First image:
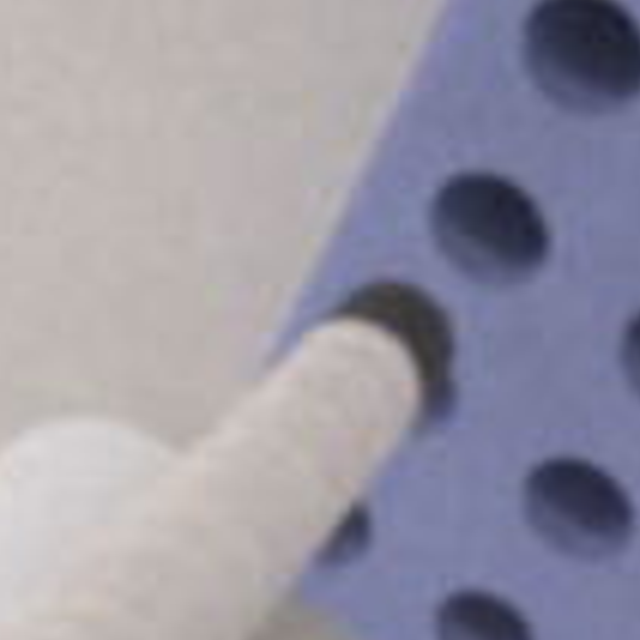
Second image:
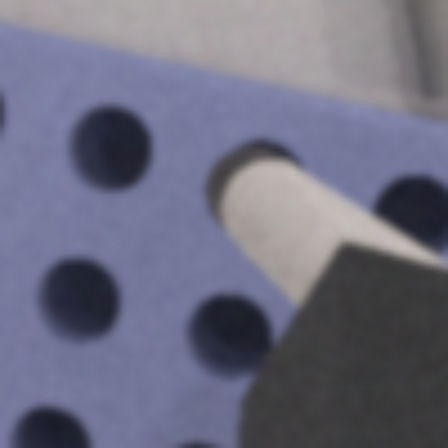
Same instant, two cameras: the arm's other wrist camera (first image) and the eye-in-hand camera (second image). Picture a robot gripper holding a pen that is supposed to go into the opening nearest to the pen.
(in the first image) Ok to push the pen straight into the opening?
No. Tilt the pen's back end 17° away from the viewer, pivoting on its leading end. Then slide it straight in.
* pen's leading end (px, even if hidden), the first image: (395, 338)
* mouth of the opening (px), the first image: (488, 230)
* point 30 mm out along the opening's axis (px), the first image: (340, 409)
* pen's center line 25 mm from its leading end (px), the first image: (304, 444)
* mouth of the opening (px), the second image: (261, 184)
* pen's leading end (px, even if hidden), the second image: (247, 190)
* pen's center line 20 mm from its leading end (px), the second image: (284, 220)
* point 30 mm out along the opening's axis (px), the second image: (238, 197)
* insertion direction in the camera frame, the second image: [-0.06, 0.07, 1.00]
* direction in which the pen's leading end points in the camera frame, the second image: [-0.33, -0.03, 0.94]
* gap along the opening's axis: 19.4 mm
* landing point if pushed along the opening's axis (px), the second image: (262, 182)
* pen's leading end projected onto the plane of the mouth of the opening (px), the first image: (486, 228)
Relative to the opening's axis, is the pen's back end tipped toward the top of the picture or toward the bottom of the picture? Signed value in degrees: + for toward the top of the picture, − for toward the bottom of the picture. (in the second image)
-6
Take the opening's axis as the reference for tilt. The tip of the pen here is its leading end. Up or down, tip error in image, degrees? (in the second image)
Up 6°
